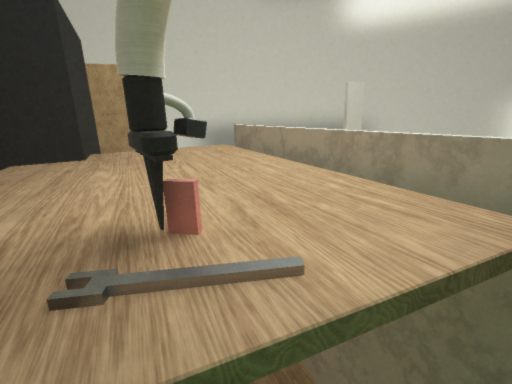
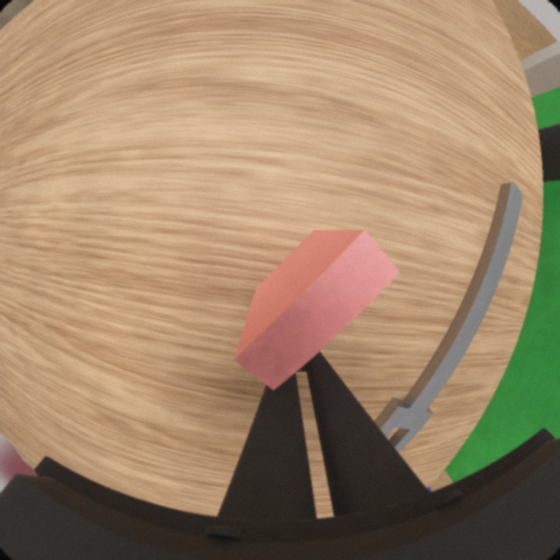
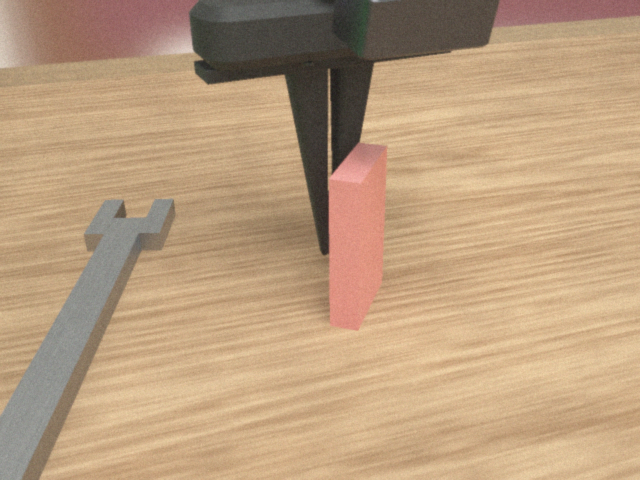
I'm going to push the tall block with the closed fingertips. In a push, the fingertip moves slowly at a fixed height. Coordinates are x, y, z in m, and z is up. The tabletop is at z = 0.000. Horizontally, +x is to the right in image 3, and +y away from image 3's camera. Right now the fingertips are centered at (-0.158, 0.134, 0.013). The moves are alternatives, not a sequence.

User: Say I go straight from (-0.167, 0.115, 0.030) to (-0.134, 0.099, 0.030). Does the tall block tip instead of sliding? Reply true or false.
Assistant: true

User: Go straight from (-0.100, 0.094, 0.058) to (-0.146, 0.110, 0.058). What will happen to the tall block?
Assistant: It starts to tip over.

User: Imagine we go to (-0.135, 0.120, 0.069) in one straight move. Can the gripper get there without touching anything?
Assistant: No.

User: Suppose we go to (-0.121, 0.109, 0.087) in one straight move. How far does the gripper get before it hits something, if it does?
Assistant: About 0.012 m

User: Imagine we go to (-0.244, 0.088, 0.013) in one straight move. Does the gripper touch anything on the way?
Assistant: No.
